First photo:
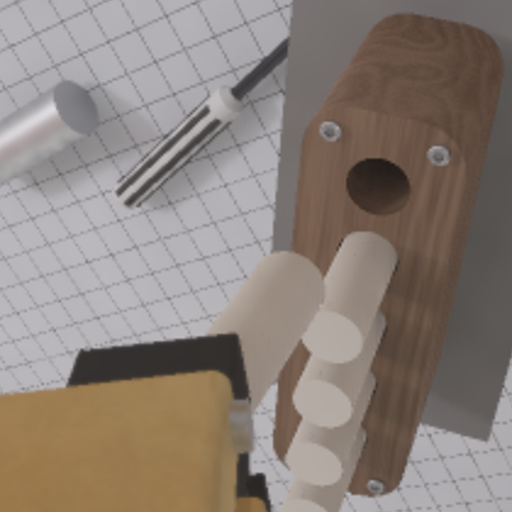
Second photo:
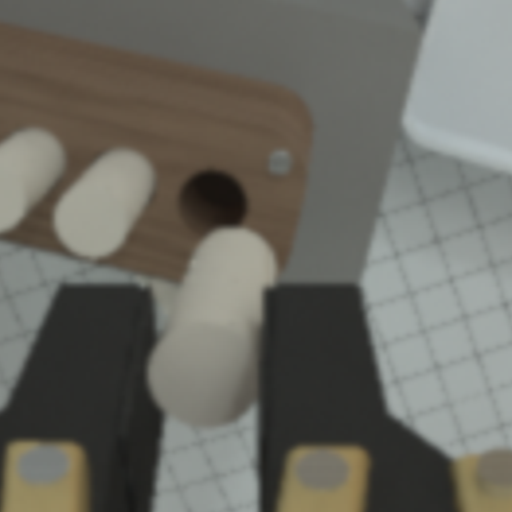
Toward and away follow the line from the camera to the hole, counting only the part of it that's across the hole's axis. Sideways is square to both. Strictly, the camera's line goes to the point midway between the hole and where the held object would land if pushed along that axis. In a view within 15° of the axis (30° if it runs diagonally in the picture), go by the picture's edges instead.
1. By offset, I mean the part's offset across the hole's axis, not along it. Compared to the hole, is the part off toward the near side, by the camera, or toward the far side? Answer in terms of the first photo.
Toward the near side, 5.7 mm.
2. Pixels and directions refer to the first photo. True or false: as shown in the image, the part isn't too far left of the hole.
False
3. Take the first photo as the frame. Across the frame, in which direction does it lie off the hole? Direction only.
left
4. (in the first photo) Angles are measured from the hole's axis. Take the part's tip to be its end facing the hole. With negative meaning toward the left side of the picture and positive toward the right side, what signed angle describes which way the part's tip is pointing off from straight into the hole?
+4°
